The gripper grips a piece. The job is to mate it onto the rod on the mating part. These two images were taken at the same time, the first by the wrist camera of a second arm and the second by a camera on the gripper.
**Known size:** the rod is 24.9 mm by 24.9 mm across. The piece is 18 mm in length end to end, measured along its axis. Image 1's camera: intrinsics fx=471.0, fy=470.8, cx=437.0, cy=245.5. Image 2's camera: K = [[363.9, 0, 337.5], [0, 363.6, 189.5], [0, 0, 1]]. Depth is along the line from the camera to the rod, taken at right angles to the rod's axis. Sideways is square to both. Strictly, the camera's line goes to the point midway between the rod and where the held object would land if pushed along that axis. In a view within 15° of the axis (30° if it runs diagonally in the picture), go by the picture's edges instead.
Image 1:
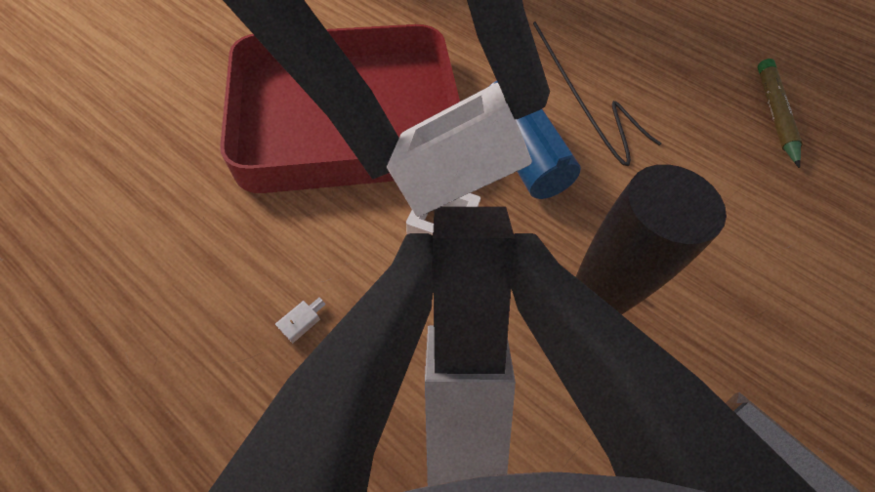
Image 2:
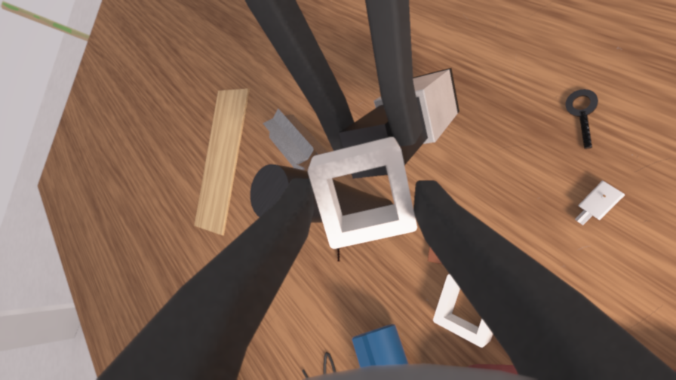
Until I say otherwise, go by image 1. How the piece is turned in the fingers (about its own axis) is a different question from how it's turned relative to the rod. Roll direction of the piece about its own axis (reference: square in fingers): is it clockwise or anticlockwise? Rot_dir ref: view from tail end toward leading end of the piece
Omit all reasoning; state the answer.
anticlockwise
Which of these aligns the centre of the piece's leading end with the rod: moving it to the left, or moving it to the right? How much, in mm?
right, 0.5 mm
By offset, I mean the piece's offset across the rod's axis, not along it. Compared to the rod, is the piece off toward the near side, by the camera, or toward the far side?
Toward the far side, 11.2 mm.
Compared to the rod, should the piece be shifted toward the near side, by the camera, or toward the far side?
Toward the near side, 11.2 mm.
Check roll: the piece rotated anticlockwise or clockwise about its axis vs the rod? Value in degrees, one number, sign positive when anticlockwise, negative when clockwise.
-2
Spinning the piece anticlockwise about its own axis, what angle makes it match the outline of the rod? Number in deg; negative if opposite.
2
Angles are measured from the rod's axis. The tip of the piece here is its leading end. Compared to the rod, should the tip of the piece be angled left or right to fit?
Left.
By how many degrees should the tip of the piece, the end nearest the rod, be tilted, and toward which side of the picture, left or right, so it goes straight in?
27° to the left
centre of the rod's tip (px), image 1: (471, 221)
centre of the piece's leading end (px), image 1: (471, 170)
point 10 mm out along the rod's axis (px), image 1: (472, 192)
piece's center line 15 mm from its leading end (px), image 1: (450, 130)
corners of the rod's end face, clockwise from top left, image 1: (434, 206), (505, 206), (515, 238), (432, 238)
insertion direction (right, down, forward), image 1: [0.01, 0.89, 0.46]
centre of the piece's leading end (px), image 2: (362, 185)
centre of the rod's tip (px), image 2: (367, 153)
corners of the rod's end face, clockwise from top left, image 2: (338, 132), (384, 124), (397, 174), (352, 178)
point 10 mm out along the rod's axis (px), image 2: (359, 160)
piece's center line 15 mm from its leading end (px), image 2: (363, 197)
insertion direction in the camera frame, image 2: [0.46, -0.43, 0.77]
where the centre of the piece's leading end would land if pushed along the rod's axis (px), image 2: (373, 174)
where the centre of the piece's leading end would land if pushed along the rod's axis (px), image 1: (470, 207)
